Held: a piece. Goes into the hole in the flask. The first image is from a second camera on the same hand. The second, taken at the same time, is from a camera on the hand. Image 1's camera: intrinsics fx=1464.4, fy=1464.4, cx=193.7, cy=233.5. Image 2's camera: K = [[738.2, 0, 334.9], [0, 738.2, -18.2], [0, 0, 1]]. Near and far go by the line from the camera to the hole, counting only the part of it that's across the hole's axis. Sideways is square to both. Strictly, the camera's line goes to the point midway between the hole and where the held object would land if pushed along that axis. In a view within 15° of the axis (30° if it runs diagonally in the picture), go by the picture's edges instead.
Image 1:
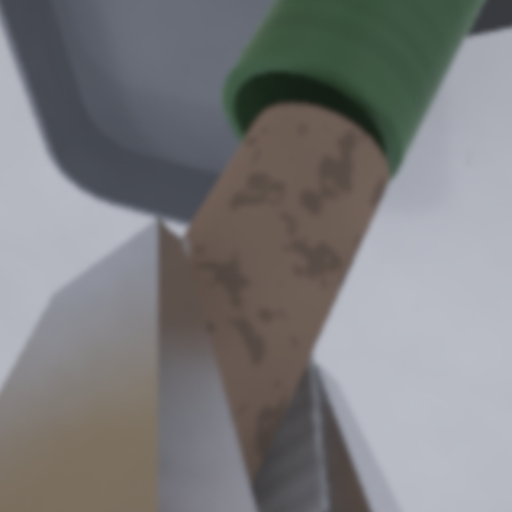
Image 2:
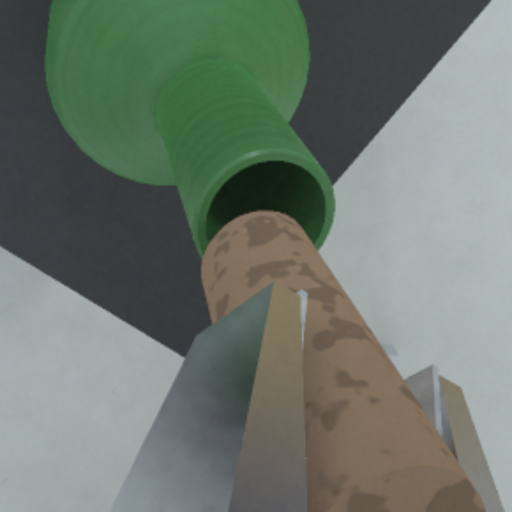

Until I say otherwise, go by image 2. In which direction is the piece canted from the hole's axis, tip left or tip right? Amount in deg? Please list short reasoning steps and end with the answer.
Tip at (256, 262)
30 mm back along its center line: (359, 494)
If it were straight, that would be at (359, 494)
The difference has a component of 0.0 px right
At about 15.16 px/mm, that's 0.0 / 15.16 = 0.0 mm
Its tail end leans asin(0.0 / 30) = 0° that way
=> 0 degrees
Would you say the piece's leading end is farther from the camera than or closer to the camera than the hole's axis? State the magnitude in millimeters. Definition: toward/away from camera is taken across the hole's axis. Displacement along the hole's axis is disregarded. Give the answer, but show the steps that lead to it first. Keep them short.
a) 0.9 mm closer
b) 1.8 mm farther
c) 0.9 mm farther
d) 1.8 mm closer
Image 2: tip at (256, 262), hole at (267, 218)
Image 1: tip at (320, 156), hole at (308, 131)
Let g be the gap along the axis, d the offset away from image 2's camera, and s the offset to the right in image 2
s ≈ -3.0 mm
In image 2 it looks 3.4 mm out along the axis: 0.52 g + 0.85 d + 0.03 s = 3.4
In image 1 it looks 1.3 mm out along the axis: 0.81 g - 0.52 d + 0.29 s = 1.3
Solving: g = 3.8 mm, d = 1.8 mm
=> b
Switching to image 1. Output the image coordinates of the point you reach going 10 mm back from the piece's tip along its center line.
(269, 250)
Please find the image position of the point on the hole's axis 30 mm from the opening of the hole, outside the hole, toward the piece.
(147, 422)
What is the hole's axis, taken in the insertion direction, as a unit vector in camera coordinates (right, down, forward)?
[0.43, -0.74, 0.51]
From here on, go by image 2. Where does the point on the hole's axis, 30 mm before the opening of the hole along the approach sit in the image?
(368, 412)
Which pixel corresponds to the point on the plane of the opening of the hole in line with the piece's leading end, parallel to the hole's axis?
(248, 244)
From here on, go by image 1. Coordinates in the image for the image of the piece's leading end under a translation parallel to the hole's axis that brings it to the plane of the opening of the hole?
(338, 123)
